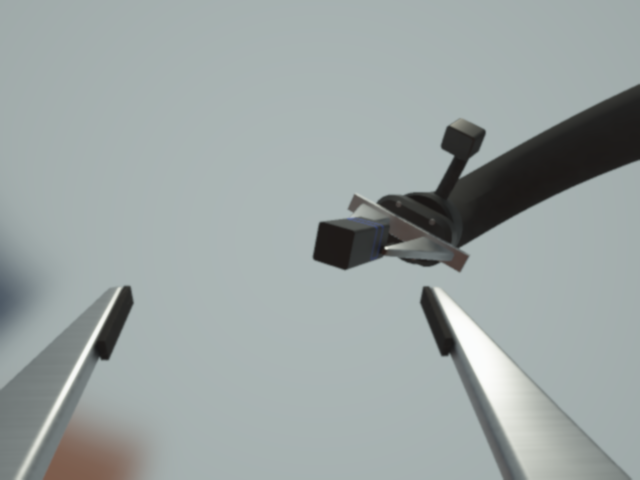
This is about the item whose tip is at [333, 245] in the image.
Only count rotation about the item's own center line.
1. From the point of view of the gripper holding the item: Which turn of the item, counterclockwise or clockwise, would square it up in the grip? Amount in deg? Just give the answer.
14° counterclockwise
